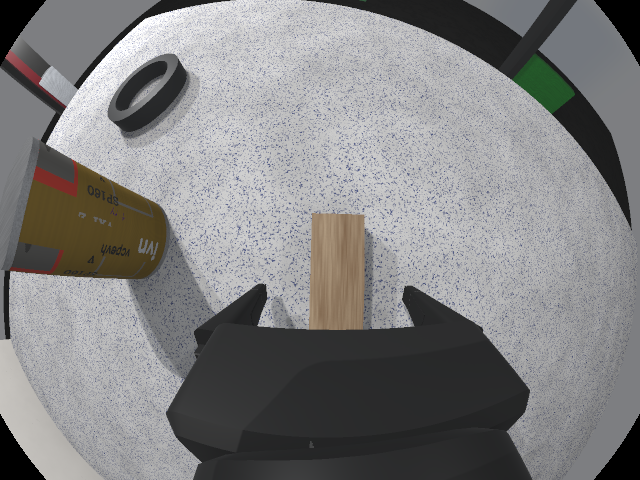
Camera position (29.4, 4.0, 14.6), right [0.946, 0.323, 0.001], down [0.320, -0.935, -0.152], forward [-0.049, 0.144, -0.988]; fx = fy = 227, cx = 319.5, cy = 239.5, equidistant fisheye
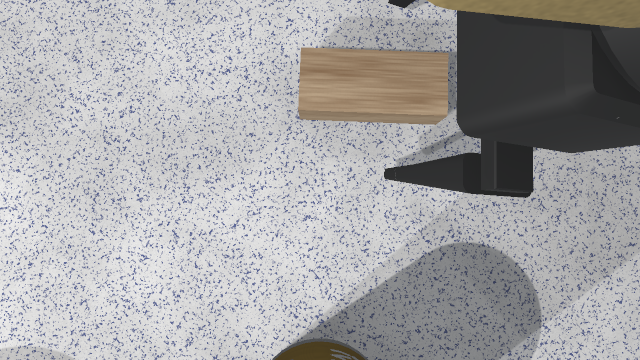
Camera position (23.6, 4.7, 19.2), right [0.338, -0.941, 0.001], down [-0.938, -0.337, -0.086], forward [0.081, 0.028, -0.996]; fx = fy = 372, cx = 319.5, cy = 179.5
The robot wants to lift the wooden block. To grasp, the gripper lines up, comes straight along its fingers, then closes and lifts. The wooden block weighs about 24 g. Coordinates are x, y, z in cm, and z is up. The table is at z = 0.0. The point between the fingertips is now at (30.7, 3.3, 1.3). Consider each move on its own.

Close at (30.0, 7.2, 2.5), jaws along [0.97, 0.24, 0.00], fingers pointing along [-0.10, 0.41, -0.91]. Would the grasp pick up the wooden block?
No

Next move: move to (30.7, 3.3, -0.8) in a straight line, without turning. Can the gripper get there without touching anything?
No.

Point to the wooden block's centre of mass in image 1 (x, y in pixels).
(336, 275)

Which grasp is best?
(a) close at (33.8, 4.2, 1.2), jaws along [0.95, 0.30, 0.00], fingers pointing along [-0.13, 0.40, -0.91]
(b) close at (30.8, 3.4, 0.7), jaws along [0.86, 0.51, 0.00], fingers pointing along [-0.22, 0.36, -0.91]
(b)

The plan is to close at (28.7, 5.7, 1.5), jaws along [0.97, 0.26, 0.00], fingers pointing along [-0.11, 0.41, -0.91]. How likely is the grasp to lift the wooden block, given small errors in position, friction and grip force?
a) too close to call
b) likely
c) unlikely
a

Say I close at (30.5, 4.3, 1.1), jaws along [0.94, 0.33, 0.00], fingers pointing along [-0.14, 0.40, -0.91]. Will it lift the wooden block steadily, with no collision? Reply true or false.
true

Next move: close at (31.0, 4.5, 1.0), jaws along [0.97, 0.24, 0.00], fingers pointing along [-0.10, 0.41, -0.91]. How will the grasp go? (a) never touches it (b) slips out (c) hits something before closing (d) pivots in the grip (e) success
e

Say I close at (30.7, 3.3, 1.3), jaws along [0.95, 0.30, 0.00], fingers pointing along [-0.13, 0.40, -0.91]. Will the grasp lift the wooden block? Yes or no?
Yes

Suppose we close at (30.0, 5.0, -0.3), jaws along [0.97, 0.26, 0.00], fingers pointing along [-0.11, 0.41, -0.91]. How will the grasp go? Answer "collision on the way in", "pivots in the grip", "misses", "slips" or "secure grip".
collision on the way in

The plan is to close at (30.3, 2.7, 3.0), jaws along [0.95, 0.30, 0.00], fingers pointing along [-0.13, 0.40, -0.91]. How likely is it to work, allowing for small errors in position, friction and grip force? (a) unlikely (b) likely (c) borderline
a
